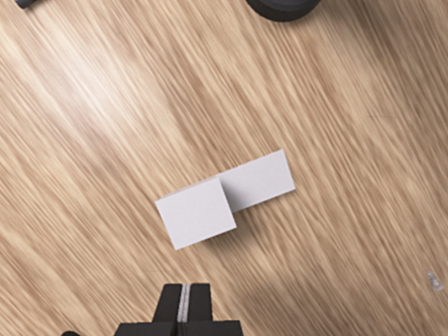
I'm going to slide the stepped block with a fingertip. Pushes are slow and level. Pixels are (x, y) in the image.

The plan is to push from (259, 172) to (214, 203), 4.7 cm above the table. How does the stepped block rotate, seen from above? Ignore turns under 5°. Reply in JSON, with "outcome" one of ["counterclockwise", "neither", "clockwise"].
{"outcome": "neither"}
